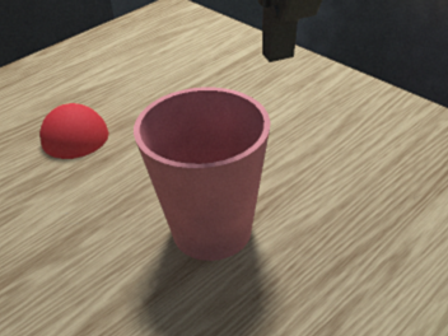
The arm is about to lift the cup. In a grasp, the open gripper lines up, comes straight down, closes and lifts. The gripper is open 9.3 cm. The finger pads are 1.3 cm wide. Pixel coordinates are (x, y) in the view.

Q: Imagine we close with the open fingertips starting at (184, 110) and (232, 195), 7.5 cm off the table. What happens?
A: It's held firmly, and lifts cleanly.
